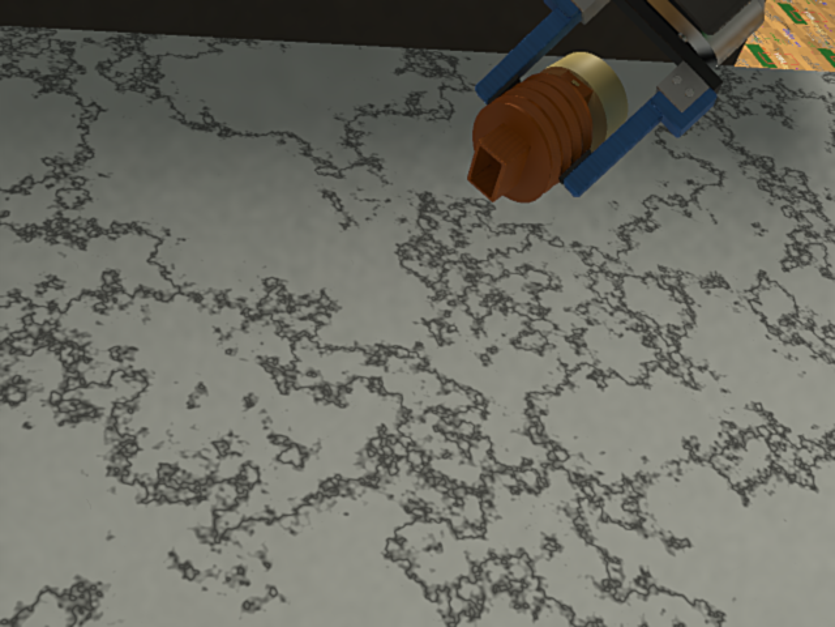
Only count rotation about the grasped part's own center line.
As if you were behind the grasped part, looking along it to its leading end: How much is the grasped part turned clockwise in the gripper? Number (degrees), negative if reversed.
+9.3

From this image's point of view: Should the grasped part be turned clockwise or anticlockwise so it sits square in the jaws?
Clockwise

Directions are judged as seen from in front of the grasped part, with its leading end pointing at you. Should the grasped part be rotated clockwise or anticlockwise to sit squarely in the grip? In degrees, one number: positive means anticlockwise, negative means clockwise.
-9.3

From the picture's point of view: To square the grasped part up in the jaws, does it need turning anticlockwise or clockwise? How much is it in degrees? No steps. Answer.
Clockwise, 9.3 degrees
